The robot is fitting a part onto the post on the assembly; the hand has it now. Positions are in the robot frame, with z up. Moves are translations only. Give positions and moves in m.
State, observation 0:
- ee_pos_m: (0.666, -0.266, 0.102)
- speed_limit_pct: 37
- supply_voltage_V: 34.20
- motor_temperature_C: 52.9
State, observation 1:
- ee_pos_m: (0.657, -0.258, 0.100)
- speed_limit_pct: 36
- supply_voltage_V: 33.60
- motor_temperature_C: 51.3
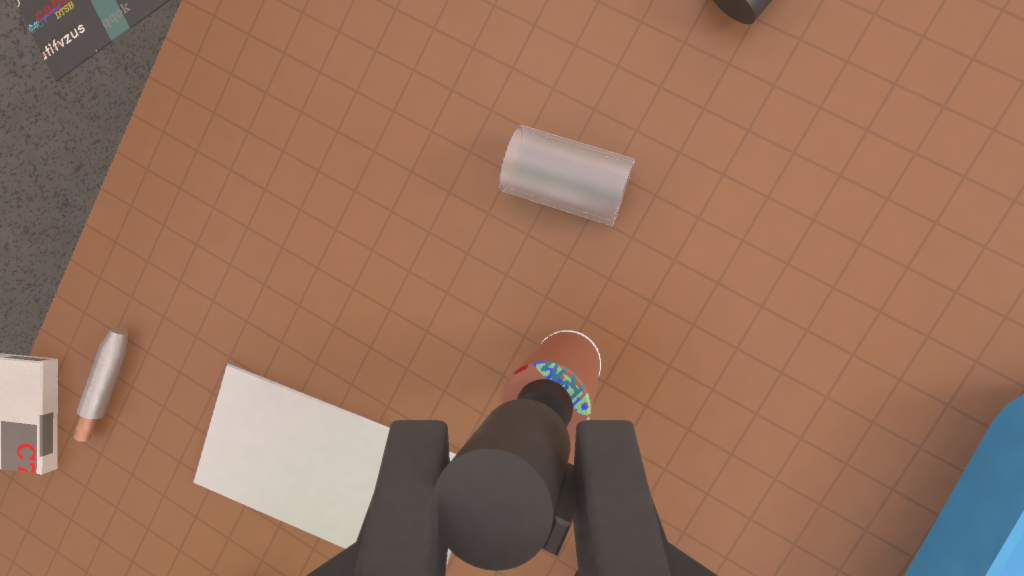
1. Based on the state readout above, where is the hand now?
(0.657, -0.258, 0.100)
